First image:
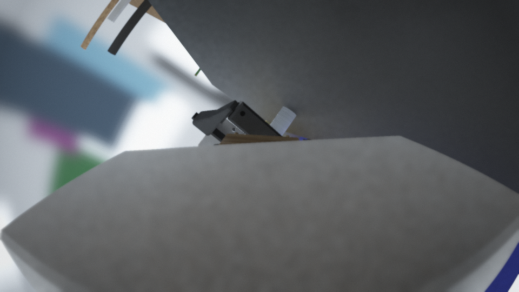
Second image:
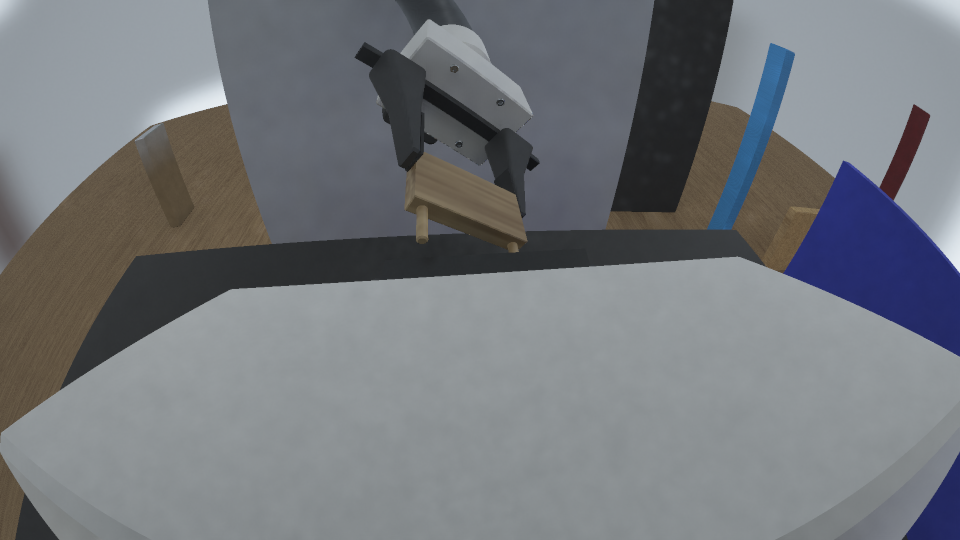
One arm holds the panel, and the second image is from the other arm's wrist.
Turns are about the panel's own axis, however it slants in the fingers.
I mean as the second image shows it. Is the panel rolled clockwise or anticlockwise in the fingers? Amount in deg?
Anticlockwise, 7 degrees

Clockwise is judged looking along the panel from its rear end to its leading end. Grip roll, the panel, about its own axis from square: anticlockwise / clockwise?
Clockwise
